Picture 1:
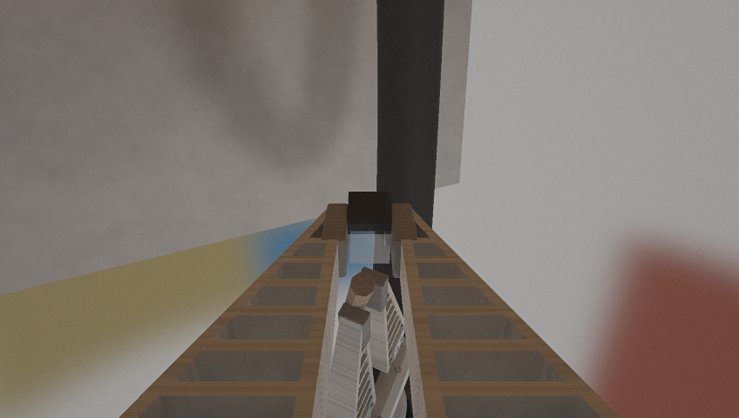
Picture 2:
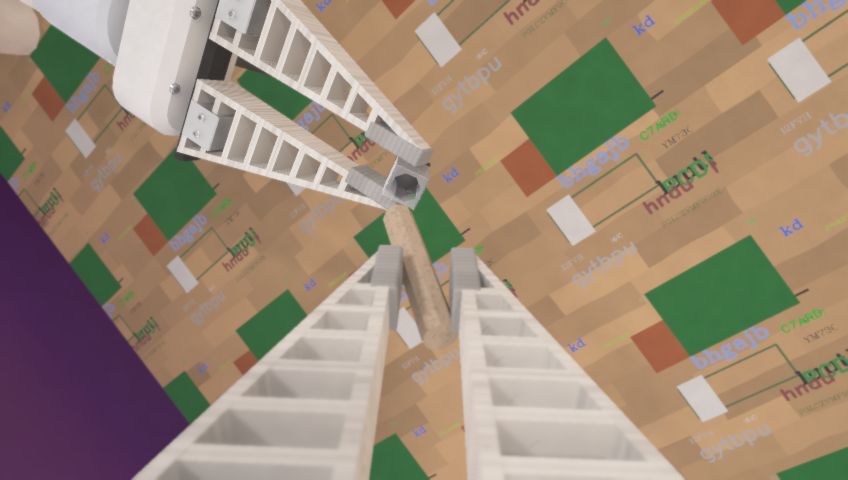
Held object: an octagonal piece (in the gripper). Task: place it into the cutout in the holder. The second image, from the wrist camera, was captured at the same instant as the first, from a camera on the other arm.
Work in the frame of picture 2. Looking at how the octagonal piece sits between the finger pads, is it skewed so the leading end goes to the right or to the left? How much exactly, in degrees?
16 degrees left

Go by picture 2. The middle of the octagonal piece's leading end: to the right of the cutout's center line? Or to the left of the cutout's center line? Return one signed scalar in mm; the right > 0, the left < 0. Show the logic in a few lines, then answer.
Leading end at [397, 216], cutout at [405, 187]
Gap along the axis ≈ 24.2 mm
Pushed straight in, it lands at [402, 193]
Its miss has a component of 2.3 px to the left
Scale that way ≈ 2.57 px/mm
Offset = 2.3 / 2.57 = 0.9 mm
So: -0.9

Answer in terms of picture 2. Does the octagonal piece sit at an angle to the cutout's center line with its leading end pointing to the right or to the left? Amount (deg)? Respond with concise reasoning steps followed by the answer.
Leading end at [397, 216]
50 mm back along its center line: [435, 321]
If it were straight, that would be at [384, 289]
The difference has a component of 56.9 px to the right
At about 3.75 px/mm, that's 56.9 / 3.75 = 15.2 mm
Its rear end leans asin(15.2 / 50) = 18° that way, so its leading end points to the left
So: 18 degrees left

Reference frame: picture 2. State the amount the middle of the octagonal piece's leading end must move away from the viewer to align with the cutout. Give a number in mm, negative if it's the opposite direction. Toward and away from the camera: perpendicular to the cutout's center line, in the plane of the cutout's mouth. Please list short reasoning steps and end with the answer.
Picture 2: leading end at [397, 216], cutout at [405, 187]
Picture 1: leading end at [362, 284], cutout at [369, 248]
Let g be the gap along the axis, d the offset away from picture 2's camera, and s the offset to the right in picture 2
s ≈ -0.9 mm
In picture 2 it looks 10.3 mm out along the axis: 0.33 g + 0.94 d + 0.01 s = 10.3
In picture 1 it looks 14.5 mm out along the axis: 0.59 g - 0.21 d - 0.78 s = 14.5
Solving: g = 24.3 mm, d = 2.5 mm
So: -2.5

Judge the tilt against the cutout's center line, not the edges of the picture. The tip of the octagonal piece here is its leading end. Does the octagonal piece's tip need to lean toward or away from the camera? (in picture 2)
It needs to lean away from the camera.

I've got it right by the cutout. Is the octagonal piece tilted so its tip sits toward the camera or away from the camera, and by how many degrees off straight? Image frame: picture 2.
Tip toward the camera, 11°

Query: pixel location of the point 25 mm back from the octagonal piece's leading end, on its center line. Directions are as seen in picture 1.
[358, 295]

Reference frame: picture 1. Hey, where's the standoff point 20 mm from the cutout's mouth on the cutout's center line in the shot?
[369, 278]

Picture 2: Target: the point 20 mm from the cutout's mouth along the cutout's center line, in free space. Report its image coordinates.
[402, 206]

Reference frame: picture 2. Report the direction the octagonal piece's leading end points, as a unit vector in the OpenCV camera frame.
[-0.24, -0.61, 0.76]

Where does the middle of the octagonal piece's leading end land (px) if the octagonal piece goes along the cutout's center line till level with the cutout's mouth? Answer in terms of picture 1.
[362, 248]

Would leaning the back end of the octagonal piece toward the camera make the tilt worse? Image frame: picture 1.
No
